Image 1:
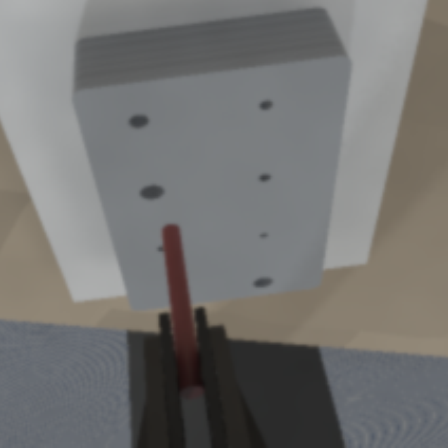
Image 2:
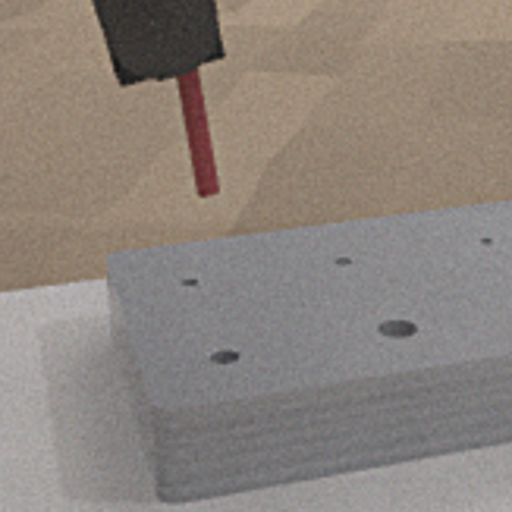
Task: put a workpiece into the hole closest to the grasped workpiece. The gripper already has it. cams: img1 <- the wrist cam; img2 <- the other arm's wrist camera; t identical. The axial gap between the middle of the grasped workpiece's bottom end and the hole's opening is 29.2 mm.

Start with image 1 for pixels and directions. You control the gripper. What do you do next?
Swing the workpiece's back end 7° away from the viewer, pivoting on its tip. Shift the workpiece 5 mm to the left and 1 mm away from the viewer. Then slide it straight in.
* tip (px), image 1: x=170, y=229
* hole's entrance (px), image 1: x=138, y=121
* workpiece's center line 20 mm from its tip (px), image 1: x=183, y=327
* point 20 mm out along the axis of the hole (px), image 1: x=144, y=194
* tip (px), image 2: x=208, y=192
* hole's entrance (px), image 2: x=224, y=356
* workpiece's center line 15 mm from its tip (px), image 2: x=194, y=113
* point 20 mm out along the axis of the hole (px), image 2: x=219, y=251
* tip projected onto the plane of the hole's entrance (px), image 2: x=215, y=343
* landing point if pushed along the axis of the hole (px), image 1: x=159, y=118
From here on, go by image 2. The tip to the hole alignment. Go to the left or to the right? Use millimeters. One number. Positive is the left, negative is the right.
-1
